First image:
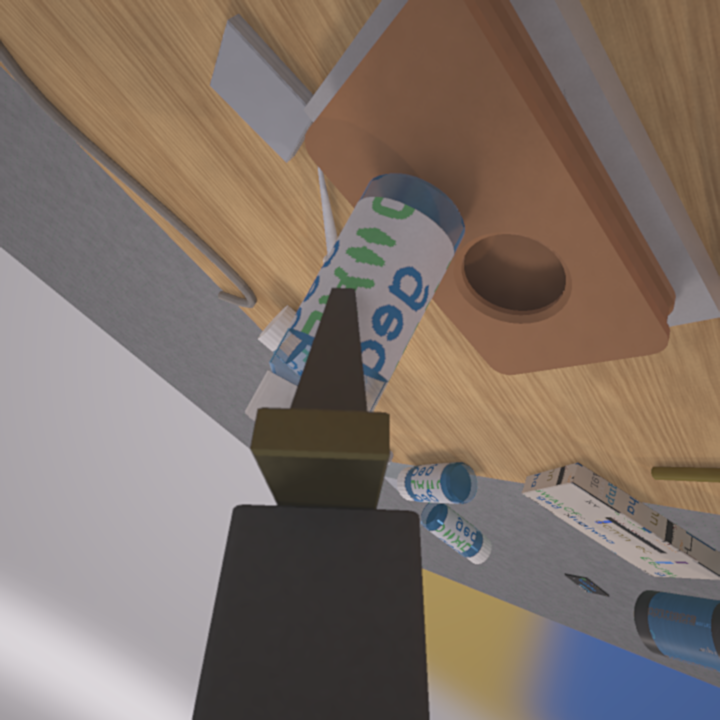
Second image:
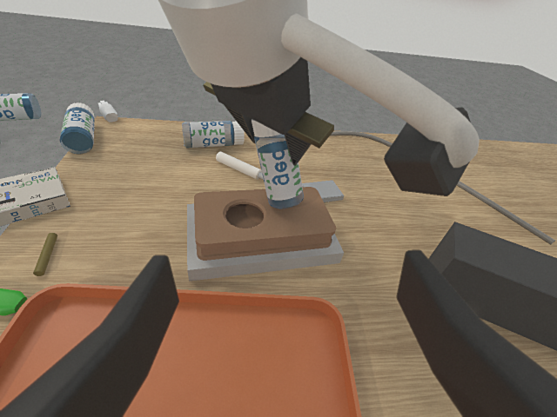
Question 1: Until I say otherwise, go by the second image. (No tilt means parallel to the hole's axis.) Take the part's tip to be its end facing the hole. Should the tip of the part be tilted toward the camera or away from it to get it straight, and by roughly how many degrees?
Away from the camera, 14°
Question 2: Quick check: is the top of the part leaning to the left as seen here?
Yes.
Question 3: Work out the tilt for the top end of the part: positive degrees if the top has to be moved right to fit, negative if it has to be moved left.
+17°
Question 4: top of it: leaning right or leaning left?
left
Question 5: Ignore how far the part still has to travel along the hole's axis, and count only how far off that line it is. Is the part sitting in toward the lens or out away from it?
out
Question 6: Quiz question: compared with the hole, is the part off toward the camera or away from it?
Away from it
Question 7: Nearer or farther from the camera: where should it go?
nearer
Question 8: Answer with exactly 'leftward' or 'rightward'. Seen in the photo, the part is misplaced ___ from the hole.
rightward
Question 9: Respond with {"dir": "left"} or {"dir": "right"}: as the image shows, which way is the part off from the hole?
{"dir": "right"}
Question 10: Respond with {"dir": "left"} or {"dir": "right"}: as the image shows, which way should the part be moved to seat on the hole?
{"dir": "left"}
